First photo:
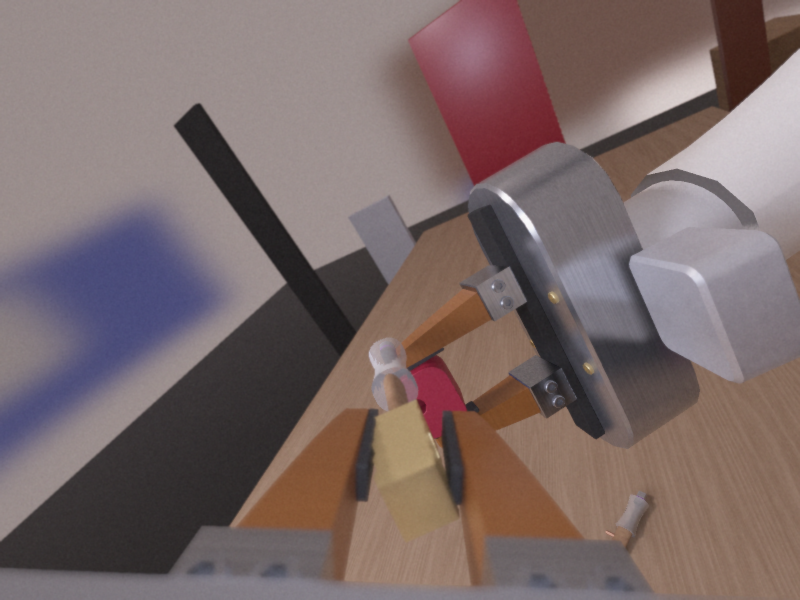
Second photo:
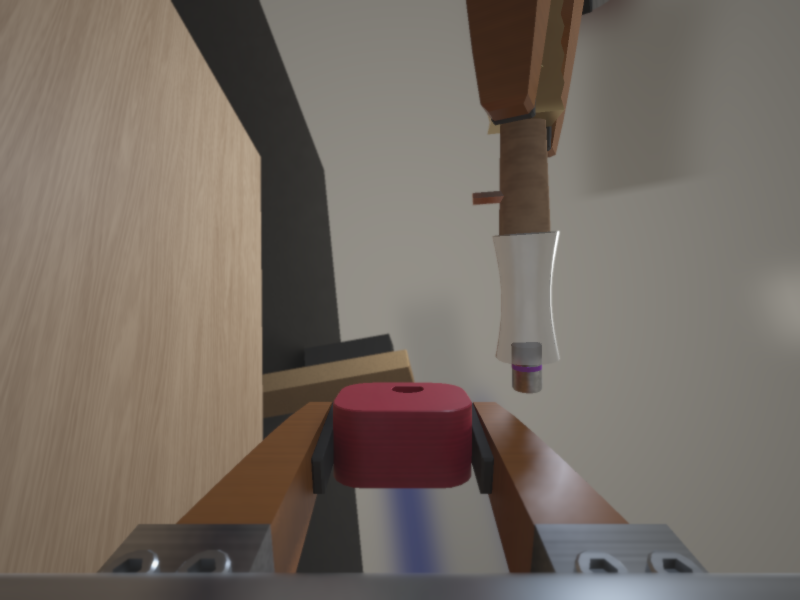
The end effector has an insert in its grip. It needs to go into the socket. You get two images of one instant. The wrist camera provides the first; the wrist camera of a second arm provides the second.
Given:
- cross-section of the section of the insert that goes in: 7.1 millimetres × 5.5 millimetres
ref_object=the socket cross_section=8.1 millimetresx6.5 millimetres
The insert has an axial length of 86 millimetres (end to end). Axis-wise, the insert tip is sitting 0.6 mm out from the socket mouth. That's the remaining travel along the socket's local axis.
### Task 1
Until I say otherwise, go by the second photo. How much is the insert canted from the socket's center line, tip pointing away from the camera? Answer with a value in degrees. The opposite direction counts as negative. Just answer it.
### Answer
+7.1
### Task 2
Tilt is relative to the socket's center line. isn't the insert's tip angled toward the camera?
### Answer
no
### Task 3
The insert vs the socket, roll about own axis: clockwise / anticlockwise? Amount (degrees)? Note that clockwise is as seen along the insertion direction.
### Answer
Clockwise, 7.3°
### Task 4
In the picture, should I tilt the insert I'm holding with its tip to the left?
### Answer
Yes
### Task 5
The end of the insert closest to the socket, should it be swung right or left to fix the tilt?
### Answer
It should be swung left.
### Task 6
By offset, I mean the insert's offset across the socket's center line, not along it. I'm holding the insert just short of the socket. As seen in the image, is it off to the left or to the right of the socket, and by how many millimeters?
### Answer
To the right, 29 mm
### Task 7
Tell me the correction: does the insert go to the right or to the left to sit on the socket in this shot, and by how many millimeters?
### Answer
To the left, 29 millimeters
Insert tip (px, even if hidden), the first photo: [386, 349]
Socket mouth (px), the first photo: [417, 408]
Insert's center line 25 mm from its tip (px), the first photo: [391, 373]
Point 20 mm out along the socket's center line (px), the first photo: [418, 434]
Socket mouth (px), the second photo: [407, 388]
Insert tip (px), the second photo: [527, 388]
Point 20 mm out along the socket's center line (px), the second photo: [407, 309]
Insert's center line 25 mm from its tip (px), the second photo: [525, 287]
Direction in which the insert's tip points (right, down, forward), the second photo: [0.06, 0.99, 0.13]
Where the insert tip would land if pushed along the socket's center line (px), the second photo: [527, 390]
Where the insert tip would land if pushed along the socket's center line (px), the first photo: [386, 348]
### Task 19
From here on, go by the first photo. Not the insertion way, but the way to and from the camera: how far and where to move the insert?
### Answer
26 mm farther from the camera
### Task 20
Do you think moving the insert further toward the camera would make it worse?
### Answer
Yes
